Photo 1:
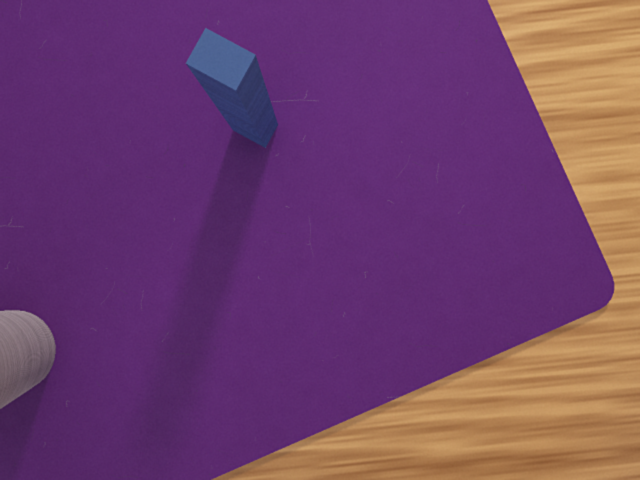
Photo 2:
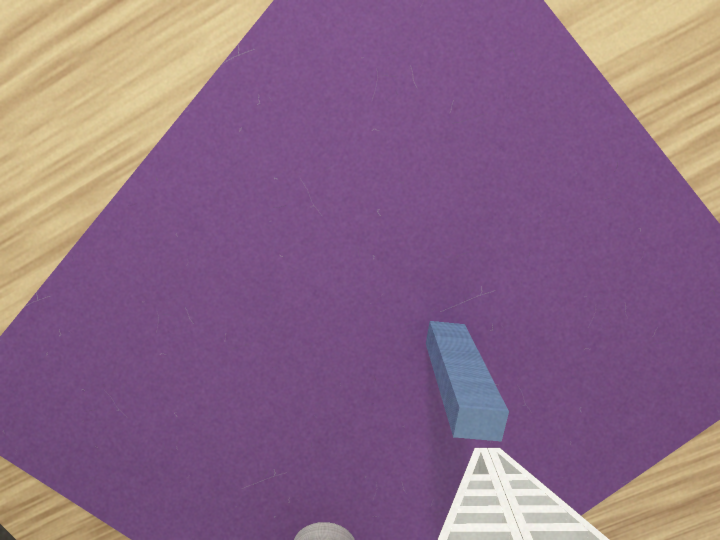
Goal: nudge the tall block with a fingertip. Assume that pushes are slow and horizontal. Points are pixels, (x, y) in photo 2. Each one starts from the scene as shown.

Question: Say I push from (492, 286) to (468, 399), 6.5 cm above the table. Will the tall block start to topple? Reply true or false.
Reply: true

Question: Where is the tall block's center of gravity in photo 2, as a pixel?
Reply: (459, 371)

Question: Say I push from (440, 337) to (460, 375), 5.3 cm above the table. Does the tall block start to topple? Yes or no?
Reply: Yes
